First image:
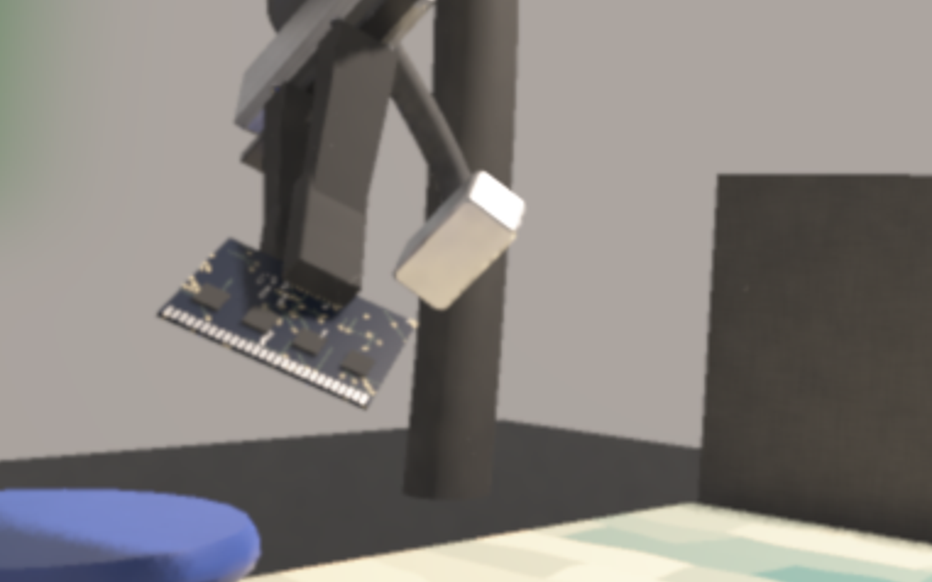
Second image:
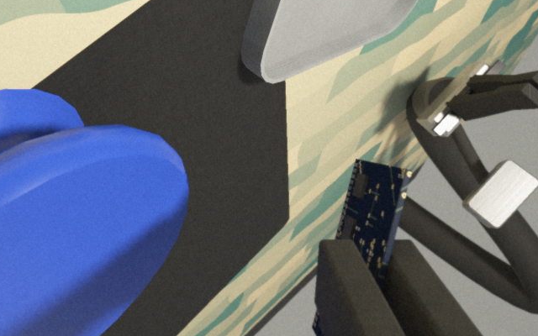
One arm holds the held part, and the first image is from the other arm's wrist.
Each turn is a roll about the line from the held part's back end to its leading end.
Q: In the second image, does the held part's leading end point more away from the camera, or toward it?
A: Away
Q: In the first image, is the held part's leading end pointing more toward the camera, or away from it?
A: Toward
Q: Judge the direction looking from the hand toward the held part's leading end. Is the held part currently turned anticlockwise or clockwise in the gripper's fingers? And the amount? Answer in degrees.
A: Clockwise, 16°
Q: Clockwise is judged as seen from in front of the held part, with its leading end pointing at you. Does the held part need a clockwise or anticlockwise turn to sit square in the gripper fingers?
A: Clockwise
